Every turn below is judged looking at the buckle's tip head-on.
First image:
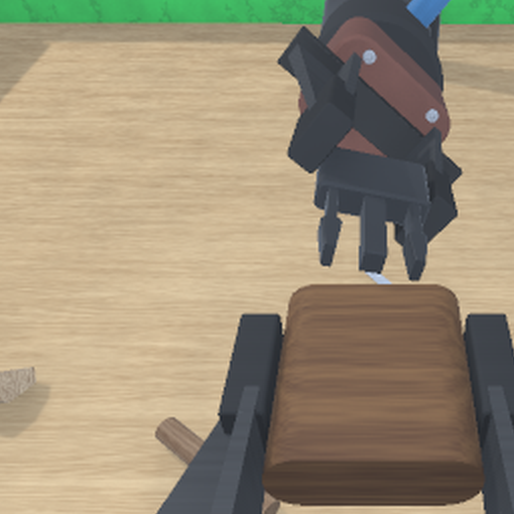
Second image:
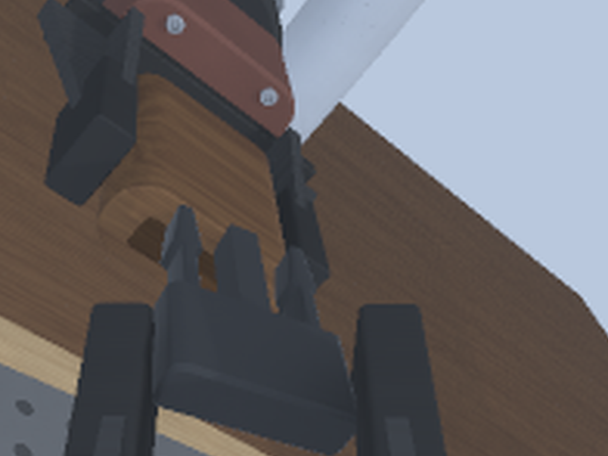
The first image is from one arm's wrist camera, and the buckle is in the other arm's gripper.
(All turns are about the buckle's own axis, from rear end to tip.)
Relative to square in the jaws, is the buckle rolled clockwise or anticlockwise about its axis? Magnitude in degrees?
28° anticlockwise
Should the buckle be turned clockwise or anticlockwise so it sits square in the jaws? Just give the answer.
clockwise
